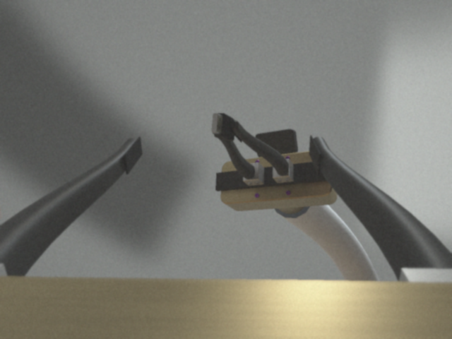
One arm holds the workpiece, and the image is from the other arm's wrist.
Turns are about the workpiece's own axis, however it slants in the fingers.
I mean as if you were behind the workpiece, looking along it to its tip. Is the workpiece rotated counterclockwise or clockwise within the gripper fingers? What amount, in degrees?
counterclockwise, 8.9°
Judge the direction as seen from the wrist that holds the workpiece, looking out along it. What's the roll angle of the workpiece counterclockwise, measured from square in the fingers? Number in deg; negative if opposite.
+8.9
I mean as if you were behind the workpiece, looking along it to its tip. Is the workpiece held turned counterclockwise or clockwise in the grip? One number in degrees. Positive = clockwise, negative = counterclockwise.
-8.9
